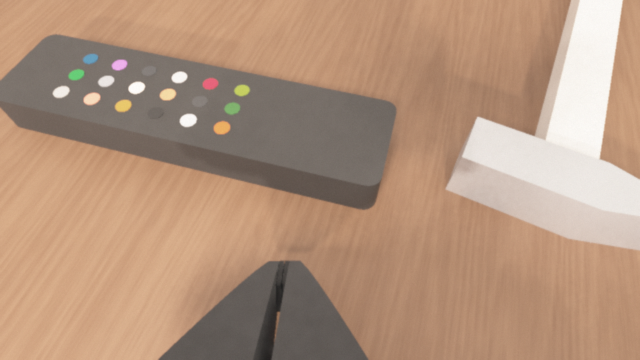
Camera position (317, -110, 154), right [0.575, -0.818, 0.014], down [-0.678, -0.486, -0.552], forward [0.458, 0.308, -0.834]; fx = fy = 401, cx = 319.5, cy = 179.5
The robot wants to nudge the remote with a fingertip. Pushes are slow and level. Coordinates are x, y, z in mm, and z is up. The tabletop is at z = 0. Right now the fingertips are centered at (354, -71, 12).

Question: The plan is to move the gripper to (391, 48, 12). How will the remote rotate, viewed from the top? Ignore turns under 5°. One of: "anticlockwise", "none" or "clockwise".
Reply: clockwise

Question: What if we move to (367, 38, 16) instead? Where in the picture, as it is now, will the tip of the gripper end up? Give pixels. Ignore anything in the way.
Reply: (114, 114)

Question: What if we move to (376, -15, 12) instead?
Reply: (215, 162)

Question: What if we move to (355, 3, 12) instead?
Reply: (151, 174)
